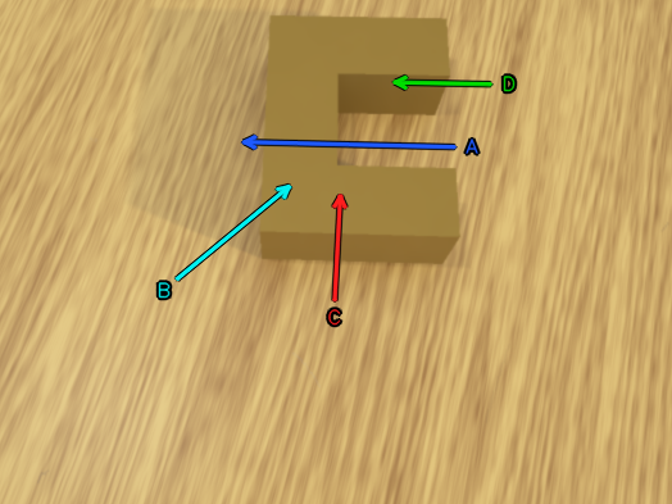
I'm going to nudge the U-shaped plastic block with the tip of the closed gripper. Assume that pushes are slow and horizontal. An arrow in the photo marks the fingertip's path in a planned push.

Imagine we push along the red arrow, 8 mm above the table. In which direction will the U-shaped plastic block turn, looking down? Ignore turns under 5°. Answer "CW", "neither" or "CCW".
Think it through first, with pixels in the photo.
The push goes from (334, 299) to (340, 196).
In the photo, it goes mostly up.
The center of mass is at (342, 137). Projected to the push's height, it's at (342, 142).
The push's line passes through the center of mass.
Pushing up, through the center of mass, slides it with almost no turn.
Answer: neither
